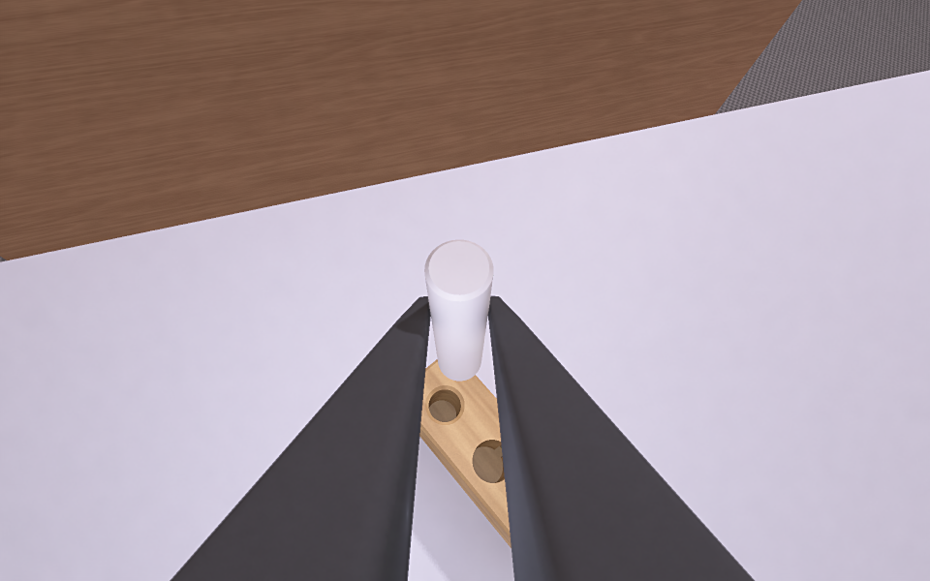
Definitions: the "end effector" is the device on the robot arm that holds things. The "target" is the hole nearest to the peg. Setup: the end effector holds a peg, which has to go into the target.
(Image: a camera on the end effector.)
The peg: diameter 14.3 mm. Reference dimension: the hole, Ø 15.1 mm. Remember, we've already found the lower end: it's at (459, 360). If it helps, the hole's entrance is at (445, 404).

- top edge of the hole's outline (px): (445, 388)
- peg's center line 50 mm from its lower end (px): (459, 299)
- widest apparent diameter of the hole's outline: 33 px
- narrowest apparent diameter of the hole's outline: 32 px
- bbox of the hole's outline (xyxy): [428, 388, 461, 421]
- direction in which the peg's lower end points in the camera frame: [-0.02, 0.43, 0.90]
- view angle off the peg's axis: 16°

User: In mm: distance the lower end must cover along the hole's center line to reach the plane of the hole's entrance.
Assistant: Hard to tell when looking along the axis: about 59 to 83 mm. A look from the side would settle it.
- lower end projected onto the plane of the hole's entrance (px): (445, 404)
